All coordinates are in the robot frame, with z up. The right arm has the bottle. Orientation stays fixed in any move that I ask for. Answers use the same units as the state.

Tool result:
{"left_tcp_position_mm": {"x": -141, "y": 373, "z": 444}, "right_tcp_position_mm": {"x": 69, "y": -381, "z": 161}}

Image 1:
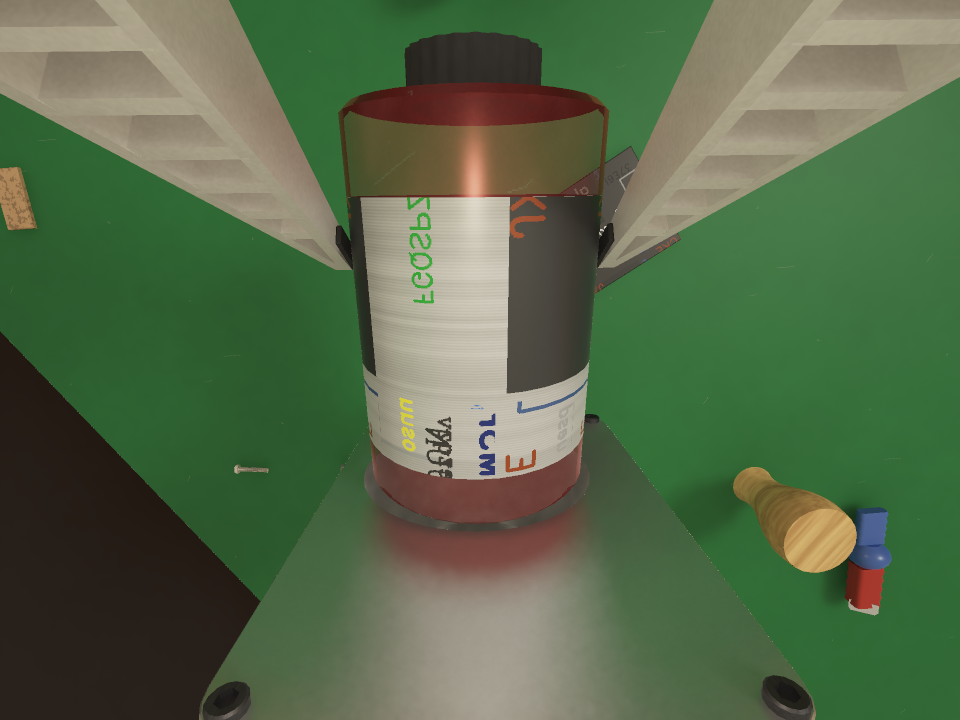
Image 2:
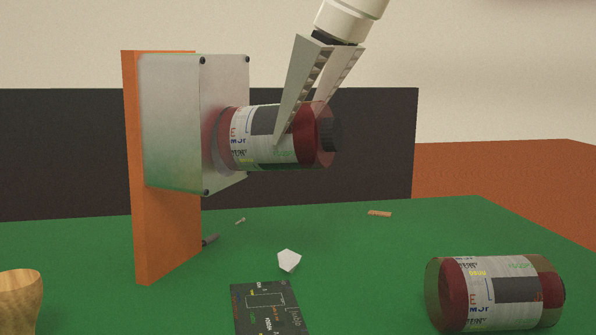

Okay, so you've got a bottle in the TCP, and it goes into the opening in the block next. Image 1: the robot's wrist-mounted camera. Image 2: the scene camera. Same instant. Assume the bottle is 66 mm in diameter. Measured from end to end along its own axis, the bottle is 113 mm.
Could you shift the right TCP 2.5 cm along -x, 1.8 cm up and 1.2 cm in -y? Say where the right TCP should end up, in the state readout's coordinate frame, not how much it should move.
{"x": 44, "y": -393, "z": 179}
